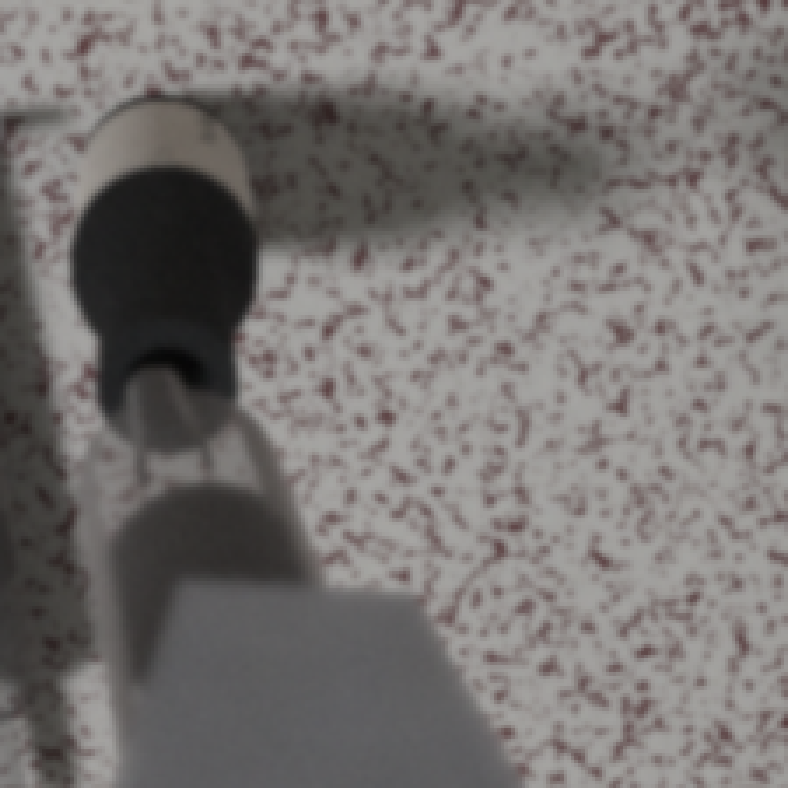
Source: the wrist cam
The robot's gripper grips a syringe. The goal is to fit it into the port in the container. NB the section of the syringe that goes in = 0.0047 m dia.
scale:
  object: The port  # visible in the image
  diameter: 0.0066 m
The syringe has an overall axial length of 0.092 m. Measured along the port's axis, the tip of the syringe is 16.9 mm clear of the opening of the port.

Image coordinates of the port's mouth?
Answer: (167, 387)
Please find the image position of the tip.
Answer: (154, 393)
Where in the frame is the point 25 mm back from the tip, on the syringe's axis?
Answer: (194, 541)
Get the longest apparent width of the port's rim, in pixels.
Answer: 87 px
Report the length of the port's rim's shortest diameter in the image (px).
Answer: 82 px
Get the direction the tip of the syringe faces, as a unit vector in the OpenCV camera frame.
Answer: [-0.15, -0.33, 0.93]
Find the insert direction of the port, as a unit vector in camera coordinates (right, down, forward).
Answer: [-0.07, -0.32, 0.94]
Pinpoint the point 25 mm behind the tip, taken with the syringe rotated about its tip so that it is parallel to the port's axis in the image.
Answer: (156, 539)
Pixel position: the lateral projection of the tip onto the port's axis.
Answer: (169, 469)
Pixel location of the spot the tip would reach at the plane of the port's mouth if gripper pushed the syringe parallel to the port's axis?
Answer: (154, 318)
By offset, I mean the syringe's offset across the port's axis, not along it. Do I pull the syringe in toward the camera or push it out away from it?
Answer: Push it out away from the camera, 5.5 mm.
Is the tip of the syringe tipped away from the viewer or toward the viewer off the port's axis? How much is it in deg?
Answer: 0 degrees
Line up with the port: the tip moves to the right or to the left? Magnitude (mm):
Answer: right, 0.9 mm
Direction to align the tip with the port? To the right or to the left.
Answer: right
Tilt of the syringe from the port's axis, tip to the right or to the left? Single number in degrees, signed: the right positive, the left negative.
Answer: -5
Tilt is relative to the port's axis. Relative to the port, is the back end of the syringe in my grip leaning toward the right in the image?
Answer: Yes
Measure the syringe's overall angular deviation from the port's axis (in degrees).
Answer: 5 degrees
